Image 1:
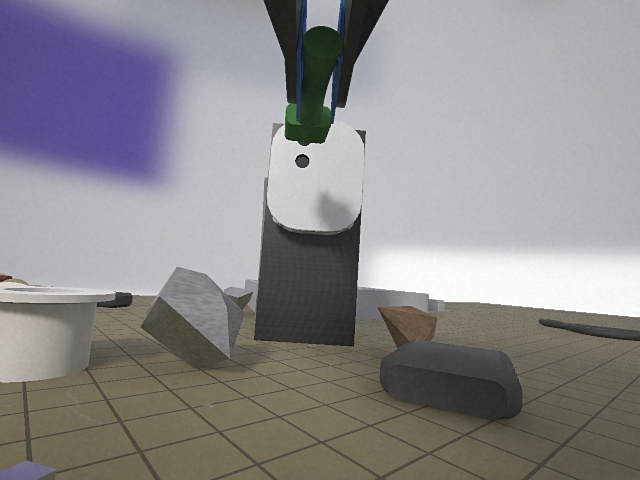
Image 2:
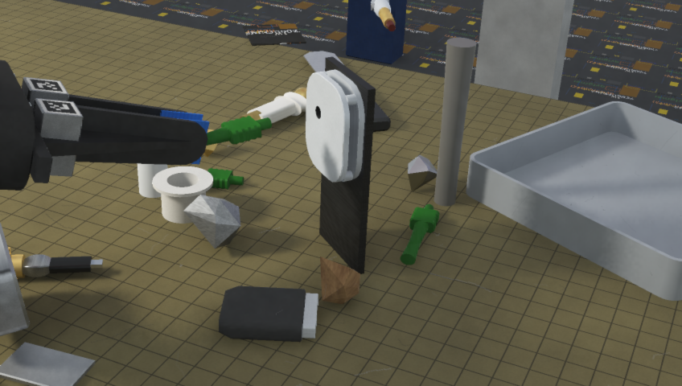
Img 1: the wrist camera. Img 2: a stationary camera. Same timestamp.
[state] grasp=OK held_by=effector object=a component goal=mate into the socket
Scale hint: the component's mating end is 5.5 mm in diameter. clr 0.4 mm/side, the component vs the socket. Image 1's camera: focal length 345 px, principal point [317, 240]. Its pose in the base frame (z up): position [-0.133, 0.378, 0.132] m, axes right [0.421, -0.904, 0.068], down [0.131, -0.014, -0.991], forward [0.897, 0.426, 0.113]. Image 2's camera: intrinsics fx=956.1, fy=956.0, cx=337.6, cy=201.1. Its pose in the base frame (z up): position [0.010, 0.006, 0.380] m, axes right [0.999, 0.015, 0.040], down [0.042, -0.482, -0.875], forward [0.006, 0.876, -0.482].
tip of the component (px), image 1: [304, 139]
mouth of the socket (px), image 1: [302, 161]
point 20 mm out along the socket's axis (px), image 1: [302, 144]
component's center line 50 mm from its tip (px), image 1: [318, 69]
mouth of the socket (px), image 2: [318, 112]
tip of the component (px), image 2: [269, 122]
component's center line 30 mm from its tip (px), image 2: [213, 137]
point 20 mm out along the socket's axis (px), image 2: [282, 118]
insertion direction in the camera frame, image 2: [0.89, -0.18, 0.41]
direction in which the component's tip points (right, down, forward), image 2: [0.86, -0.27, 0.43]
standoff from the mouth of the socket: 27.2 mm
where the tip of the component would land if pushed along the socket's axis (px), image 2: [318, 114]
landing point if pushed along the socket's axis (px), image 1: [304, 163]
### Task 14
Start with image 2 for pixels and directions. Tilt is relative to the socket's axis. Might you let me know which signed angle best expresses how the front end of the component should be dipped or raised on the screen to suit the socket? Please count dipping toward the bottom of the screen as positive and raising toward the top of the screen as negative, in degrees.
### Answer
+5°
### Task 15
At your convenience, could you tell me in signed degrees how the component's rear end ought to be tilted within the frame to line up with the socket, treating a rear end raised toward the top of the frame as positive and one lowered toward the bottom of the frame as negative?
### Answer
+5°
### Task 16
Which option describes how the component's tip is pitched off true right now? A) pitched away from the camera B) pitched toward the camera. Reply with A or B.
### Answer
A
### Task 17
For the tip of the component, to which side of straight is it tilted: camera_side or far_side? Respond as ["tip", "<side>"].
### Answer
["tip", "far_side"]
